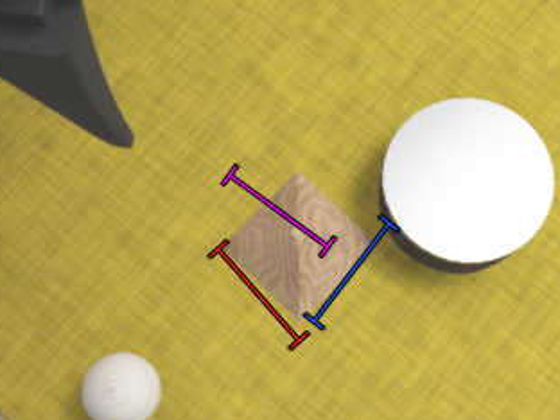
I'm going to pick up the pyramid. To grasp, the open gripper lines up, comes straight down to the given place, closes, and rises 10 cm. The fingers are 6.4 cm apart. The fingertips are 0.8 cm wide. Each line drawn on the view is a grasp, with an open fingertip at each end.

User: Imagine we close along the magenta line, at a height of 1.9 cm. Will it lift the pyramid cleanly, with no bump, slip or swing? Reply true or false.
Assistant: false
